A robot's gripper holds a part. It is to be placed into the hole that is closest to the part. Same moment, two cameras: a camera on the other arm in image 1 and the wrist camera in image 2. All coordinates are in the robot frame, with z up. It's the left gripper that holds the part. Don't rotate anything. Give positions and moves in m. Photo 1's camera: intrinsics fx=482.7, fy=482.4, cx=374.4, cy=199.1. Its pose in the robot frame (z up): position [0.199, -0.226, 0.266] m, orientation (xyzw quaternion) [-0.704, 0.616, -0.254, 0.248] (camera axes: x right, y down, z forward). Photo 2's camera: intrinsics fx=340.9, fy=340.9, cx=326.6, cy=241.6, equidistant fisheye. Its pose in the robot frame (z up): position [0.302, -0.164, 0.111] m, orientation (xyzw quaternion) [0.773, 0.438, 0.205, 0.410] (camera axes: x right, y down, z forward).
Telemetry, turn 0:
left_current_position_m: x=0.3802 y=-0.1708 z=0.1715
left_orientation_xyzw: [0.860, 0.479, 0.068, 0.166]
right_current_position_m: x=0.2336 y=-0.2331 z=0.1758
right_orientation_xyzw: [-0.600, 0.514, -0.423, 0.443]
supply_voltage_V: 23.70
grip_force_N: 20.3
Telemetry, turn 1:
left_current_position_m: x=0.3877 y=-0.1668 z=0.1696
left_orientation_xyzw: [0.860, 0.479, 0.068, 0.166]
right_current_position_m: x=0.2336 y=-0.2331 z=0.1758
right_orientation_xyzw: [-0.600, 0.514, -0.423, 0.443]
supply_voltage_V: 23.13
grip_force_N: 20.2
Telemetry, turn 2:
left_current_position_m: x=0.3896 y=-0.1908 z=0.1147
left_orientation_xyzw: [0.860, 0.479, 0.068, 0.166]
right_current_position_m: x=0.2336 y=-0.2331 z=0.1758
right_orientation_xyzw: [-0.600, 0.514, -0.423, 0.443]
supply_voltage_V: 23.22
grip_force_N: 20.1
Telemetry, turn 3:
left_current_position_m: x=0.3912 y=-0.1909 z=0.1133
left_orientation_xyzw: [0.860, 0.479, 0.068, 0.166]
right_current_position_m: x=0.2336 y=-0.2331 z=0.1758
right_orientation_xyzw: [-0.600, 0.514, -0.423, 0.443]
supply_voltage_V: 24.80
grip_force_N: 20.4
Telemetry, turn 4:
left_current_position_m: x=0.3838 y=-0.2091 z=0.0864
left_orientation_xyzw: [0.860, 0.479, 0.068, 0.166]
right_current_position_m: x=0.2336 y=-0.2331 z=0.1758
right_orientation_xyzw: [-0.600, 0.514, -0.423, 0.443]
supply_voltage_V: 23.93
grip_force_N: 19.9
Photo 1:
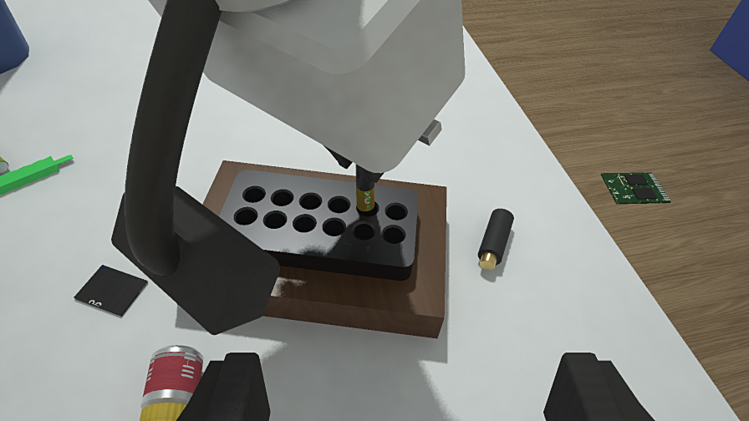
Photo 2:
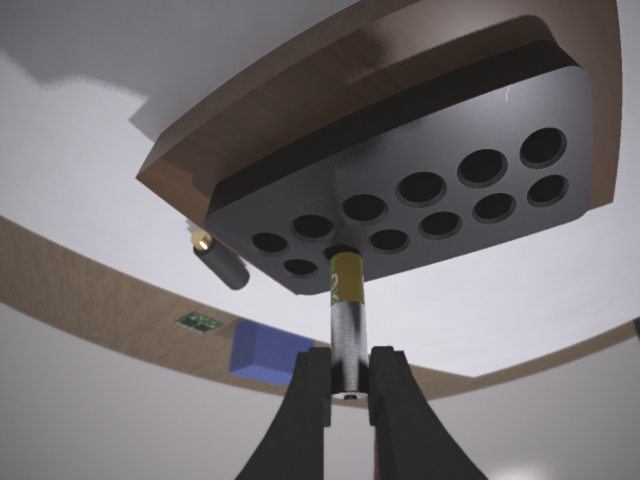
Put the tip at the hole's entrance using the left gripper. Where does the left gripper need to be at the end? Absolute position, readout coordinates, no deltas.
x=0.3830 y=-0.2105 z=0.0851

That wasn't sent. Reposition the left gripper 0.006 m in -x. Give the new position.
x=0.3778 y=-0.2091 z=0.0864

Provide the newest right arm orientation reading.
[-0.600, 0.514, -0.423, 0.443]

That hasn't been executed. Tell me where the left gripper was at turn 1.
x=0.3877 y=-0.1668 z=0.1696
